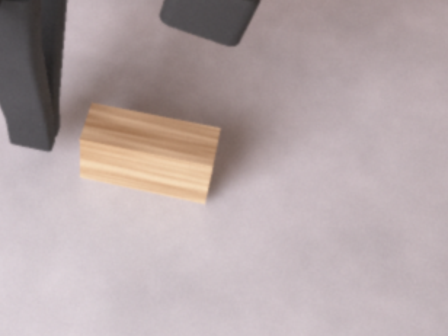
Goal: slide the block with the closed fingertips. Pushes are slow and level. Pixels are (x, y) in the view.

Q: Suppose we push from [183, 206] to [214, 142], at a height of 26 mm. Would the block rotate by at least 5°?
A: Yes.

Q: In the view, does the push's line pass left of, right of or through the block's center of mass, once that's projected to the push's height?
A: Right of it

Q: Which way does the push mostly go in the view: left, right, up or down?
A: up
